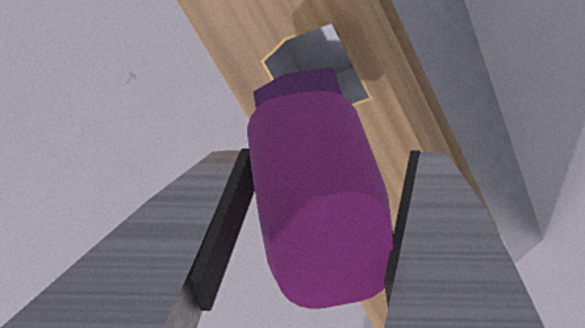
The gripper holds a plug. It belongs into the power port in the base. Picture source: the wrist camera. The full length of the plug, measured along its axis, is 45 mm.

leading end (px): (298, 114)
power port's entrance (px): (314, 74)
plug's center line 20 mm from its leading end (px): (312, 166)
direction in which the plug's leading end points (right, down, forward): [-0.28, -0.47, 0.84]
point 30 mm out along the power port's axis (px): (297, 175)
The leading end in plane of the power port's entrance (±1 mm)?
no
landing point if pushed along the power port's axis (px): (305, 78)
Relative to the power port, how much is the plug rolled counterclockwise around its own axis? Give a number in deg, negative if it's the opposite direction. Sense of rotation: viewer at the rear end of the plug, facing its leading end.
-17.9
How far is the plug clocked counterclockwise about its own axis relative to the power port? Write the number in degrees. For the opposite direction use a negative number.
-17.9
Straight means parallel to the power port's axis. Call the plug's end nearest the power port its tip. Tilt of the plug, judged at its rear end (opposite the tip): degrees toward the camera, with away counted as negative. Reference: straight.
10.9°
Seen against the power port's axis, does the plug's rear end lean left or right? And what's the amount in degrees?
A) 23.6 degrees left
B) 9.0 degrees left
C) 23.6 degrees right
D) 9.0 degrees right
D
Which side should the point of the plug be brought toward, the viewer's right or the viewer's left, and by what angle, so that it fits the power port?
The viewer's right, 9.0°
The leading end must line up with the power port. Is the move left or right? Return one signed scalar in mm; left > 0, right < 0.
-1.4
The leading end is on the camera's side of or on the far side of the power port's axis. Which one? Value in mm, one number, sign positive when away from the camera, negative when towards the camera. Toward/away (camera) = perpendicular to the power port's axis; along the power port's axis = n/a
1.1
